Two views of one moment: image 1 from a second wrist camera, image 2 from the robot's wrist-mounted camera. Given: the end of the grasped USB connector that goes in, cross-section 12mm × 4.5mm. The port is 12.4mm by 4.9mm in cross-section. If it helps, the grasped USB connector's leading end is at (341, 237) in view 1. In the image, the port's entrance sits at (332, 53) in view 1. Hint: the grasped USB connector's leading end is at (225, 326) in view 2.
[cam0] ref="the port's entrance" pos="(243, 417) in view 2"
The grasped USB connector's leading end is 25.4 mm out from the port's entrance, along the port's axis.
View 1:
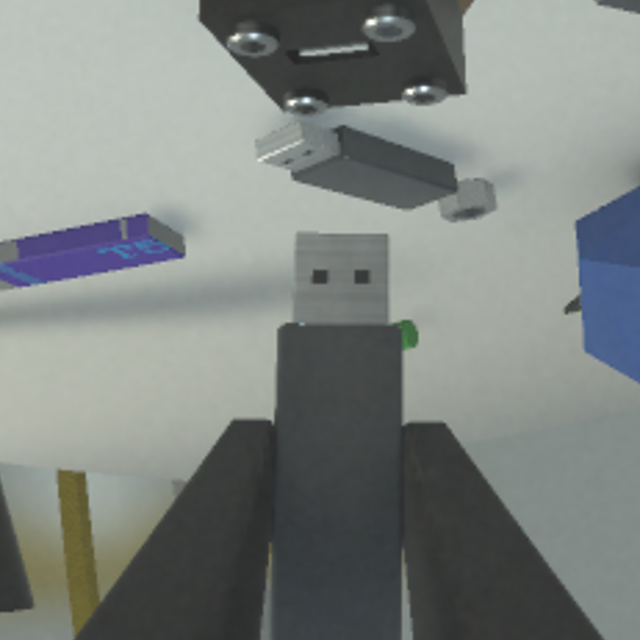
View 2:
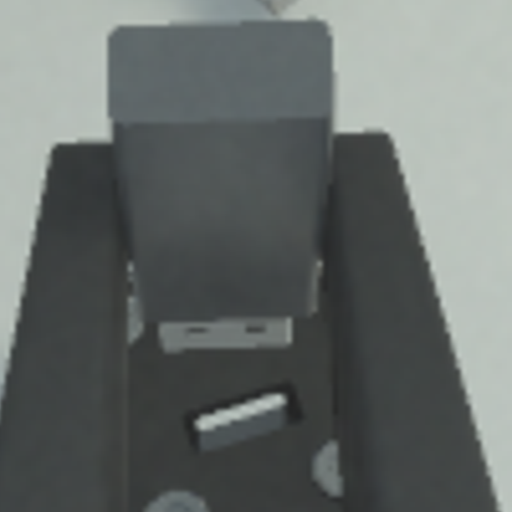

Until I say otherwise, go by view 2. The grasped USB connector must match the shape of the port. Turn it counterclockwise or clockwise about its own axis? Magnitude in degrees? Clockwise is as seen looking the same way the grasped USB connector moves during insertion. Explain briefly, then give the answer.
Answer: Across its leading end, its midline runs from (161, 328) to (289, 323)
Matched to the port, that would run from (163, 344) to (286, 307)
So it's rolled about 16° clockwise
So: counterclockwise, 16°
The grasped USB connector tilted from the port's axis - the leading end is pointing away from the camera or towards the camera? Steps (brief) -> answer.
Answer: If it were straight, the grasped USB connector would be seen about 21° from end-on
It's seen about 19° from end-on
Its tail end leans 21 - 19 = 2° towards the camera, so its leading end points away from the camera
So: away
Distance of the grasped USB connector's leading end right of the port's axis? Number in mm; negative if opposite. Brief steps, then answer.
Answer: Leading end at (225, 326), port at (243, 417)
Gap along the axis ≈ 25.4 mm
Pushed straight in, it lands at (229, 409)
Its miss has a component of 13.2 px left
Scale that way ≈ 9.47 px/mm
Offset = 13.2 / 9.47 = 1.4 mm
So: -1.4
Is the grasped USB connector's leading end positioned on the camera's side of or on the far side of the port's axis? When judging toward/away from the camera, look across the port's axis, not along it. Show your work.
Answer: View 2: leading end at (225, 326), port at (243, 417)
View 1: leading end at (341, 237), port at (332, 53)
Let g be the gap along the axis, d the offset away from view 2's camera, and s the offset to the right in view 2
s ≈ -1.4 mm
In view 2 it looks 8.6 mm out along the axis: 0.3 g + 0.95 d + 0.01 s = 8.6
In view 1 it looks 23.6 mm out along the axis: 0.91 g + 0.41 d = 23.6
Solving: g = 25.5 mm, d = 1.0 mm
So: far side
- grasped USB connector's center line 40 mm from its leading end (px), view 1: (336, 552)
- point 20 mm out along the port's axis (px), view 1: (331, 195)
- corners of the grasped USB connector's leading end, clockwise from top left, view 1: (294, 232), (389, 233), (387, 242), (295, 241)
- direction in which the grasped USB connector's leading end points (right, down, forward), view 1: [0.02, -0.90, 0.43]
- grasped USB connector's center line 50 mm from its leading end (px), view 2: (221, 95)
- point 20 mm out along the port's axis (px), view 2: (241, 354)
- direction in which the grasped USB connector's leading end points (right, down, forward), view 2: [0.04, 0.56, 0.83]
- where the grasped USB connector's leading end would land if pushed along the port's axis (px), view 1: (342, 56)
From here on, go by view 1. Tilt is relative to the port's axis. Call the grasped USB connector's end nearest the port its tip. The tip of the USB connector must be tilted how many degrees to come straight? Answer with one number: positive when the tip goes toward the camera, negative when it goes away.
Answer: +2°
